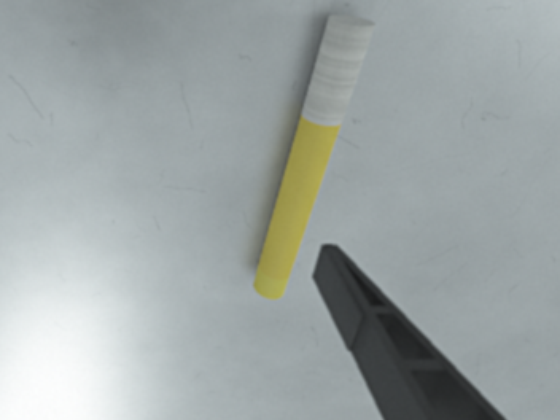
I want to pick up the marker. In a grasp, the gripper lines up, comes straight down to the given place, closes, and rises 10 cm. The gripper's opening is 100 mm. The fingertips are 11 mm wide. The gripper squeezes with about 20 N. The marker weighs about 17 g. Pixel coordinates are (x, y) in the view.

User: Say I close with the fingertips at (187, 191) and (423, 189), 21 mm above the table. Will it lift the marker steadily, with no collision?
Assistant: No
